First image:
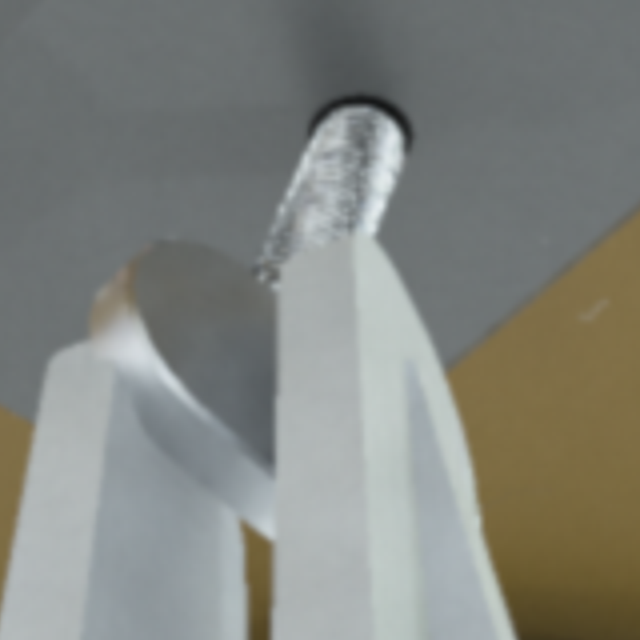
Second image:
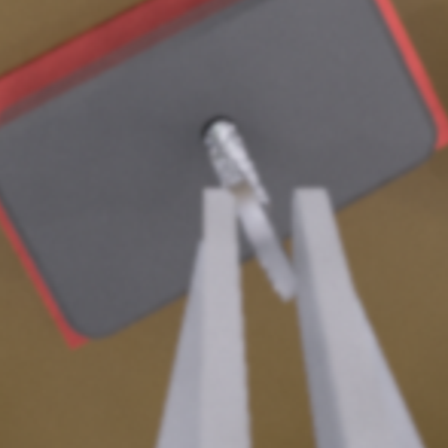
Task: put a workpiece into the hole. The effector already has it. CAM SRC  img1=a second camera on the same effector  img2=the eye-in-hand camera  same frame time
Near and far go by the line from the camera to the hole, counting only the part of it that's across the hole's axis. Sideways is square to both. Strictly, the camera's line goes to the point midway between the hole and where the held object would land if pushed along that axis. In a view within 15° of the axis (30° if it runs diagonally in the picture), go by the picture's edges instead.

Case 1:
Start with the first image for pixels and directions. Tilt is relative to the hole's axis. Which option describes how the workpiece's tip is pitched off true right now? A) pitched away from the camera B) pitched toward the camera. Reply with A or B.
A
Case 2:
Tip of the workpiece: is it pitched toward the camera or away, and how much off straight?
Away, 12°
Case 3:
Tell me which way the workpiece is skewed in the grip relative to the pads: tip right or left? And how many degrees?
right, 12°
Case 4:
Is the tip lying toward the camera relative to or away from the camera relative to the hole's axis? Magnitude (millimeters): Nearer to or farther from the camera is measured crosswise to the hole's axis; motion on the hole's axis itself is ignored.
0.0 mm
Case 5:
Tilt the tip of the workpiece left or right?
Left
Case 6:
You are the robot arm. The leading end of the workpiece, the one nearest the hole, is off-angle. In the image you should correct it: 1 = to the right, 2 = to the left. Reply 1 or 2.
2
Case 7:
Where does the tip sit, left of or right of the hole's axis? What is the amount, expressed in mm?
0.0 mm
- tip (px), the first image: [360, 144]
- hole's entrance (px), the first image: [360, 135]
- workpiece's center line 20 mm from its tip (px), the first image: [279, 335]
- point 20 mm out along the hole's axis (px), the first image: [363, 398]
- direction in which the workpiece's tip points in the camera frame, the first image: [0.24, -0.42, 0.88]
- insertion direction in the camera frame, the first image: [0.03, -0.61, 0.79]
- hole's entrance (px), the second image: [219, 135]
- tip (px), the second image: [220, 136]
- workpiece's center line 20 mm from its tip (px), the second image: [254, 214]
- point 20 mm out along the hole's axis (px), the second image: [239, 175]
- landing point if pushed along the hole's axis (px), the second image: [219, 135]
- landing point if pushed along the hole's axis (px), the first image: [360, 135]
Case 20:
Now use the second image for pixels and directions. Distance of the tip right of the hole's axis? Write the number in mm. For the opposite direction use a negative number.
0.0
